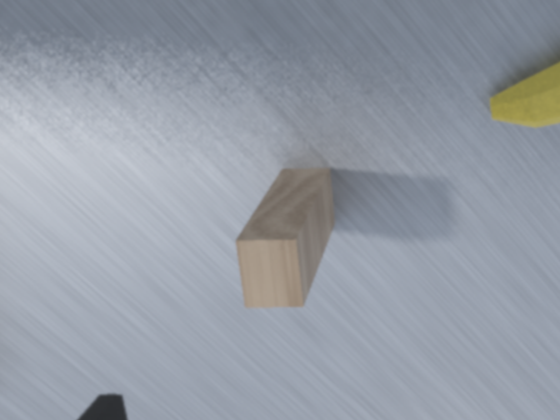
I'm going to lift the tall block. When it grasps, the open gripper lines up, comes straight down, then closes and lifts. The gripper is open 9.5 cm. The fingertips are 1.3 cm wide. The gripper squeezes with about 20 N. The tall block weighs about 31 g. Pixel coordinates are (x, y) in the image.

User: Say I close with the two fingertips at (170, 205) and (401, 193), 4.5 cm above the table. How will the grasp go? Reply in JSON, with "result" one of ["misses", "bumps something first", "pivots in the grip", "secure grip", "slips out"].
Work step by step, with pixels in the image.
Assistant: Way in: clear.
The fingers overlap it by 3.6 cm from their tips.
Width at the pads: 2.2 cm
Once gripped, the pads press on it head-on.
Weight: about 31 g
Center of mass: (291, 231), 1.3 cm horizontally from the middle of where it's gripped
The pads can hold that.
Answer: {"result": "secure grip"}
